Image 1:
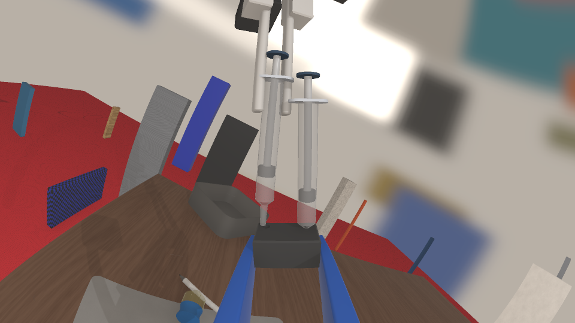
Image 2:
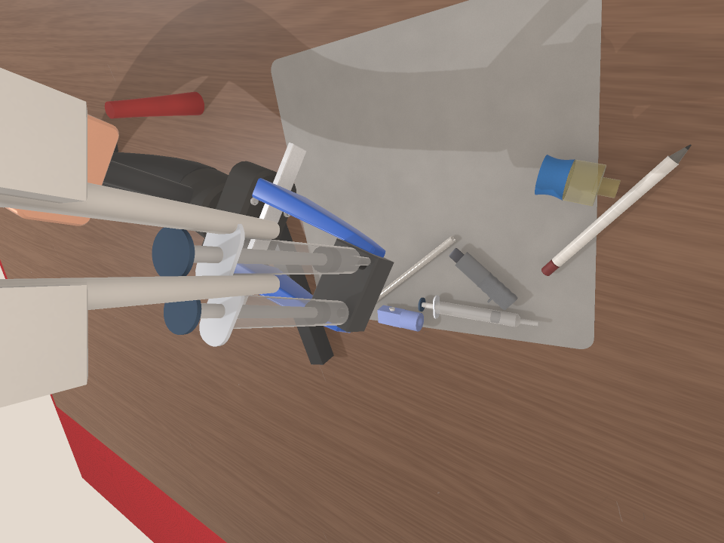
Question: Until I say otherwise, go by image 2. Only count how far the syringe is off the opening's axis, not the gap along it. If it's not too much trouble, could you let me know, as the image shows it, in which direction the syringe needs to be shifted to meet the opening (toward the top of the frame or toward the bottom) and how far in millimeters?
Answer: Toward the bottom of the frame, 2.0 mm
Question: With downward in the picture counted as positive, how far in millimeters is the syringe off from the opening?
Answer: -2.0 mm
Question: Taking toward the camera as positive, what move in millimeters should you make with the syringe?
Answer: -2.3 mm
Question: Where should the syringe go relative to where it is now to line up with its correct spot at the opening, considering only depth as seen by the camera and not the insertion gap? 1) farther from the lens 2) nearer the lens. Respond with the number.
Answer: 1
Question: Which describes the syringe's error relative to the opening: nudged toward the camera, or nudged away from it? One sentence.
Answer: It's nudged toward the camera.
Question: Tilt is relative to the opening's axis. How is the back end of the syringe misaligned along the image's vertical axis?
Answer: Tilted down
